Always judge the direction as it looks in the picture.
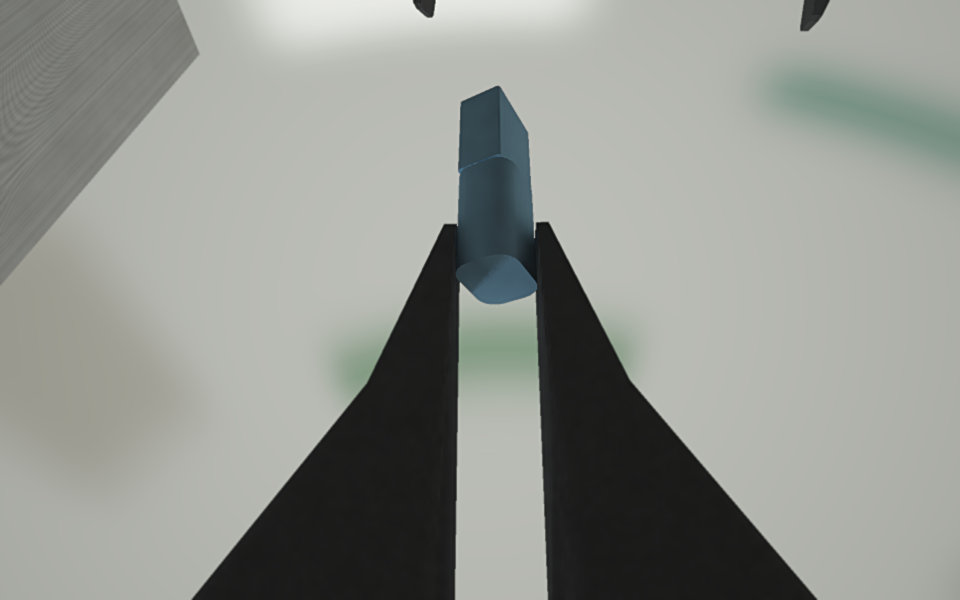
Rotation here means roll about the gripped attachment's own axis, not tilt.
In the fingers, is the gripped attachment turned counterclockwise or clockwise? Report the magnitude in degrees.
counterclockwise, 26 deg

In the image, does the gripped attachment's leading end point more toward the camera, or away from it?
away
